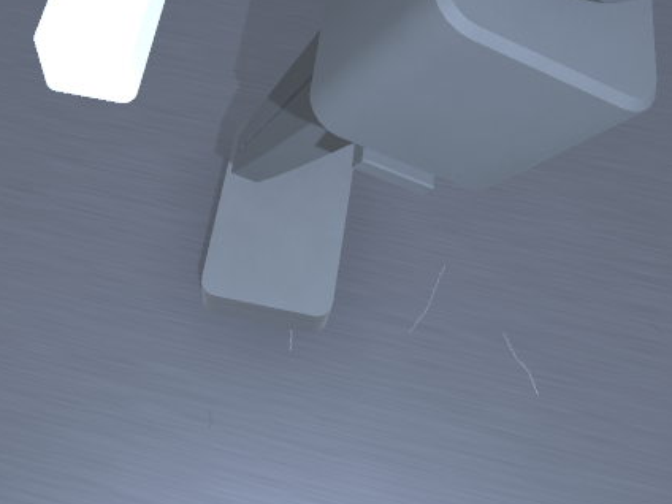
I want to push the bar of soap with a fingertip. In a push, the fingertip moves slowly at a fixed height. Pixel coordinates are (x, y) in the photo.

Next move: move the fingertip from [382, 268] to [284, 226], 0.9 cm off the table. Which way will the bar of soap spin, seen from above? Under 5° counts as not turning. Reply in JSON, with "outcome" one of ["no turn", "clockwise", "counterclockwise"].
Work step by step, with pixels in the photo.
In the photo, it goes mostly left.
The center of mass is at [280, 223].
The push's line passes through the center of mass.
Pushing left, through the center of mass, slides it with almost no turn.
Answer: {"outcome": "no turn"}
